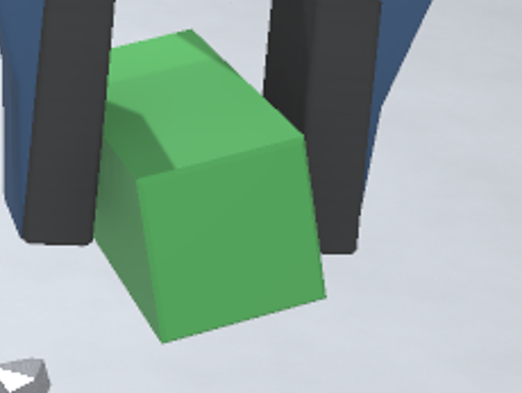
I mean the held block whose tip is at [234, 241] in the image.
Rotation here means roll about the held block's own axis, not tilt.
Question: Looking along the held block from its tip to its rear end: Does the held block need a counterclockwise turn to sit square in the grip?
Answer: No

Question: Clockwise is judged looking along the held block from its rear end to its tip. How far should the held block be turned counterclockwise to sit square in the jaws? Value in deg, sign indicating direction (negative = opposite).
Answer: 15

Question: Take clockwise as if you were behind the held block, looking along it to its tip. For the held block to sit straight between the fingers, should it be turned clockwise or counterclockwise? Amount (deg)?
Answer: 15 degrees counterclockwise

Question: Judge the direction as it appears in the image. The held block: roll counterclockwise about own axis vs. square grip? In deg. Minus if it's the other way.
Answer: 15
